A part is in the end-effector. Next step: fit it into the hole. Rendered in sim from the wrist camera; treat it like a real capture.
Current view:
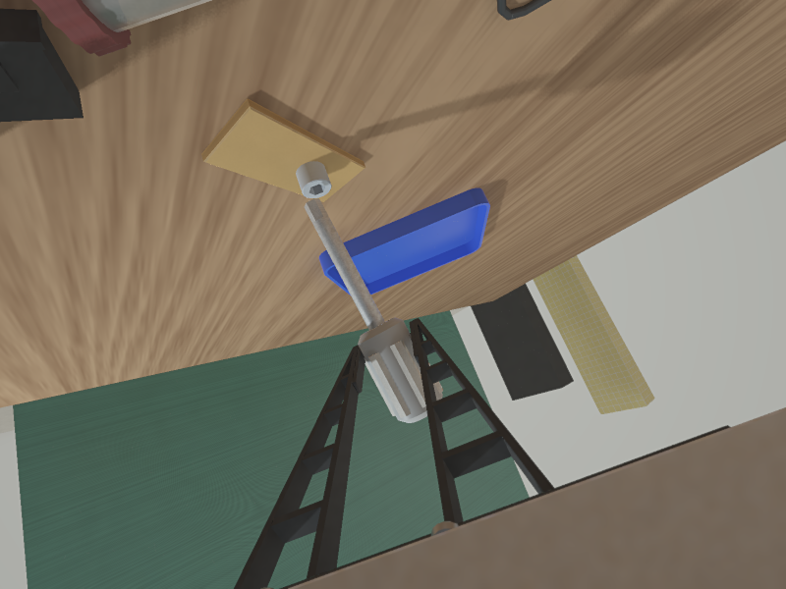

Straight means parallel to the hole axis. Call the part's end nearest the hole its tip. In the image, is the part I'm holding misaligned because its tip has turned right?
No

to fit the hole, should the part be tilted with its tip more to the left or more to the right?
right

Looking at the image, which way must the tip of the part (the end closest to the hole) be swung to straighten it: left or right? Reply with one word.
right

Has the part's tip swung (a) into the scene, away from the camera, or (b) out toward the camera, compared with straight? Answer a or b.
b

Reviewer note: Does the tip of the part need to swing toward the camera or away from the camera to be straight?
The tip needs to swing 12° away from the camera.

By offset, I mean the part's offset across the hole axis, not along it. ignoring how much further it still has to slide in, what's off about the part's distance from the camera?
it's too close

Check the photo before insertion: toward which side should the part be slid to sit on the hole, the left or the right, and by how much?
The right, 4.6 mm
